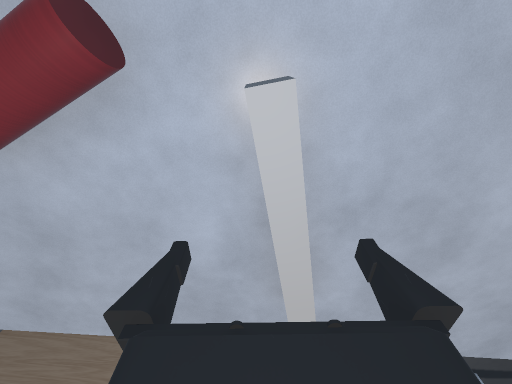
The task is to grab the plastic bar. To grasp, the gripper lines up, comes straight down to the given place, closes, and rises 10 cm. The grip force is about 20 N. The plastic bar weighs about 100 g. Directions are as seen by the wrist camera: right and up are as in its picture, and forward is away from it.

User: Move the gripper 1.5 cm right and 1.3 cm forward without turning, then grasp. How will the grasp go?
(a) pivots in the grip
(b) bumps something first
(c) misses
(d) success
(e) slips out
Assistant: c

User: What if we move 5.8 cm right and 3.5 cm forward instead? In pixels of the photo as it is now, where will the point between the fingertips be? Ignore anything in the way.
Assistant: (349, 237)

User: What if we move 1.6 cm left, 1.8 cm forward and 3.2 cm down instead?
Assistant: (246, 291)

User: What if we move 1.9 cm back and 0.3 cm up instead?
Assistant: (276, 252)

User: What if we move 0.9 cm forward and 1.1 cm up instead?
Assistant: (272, 227)
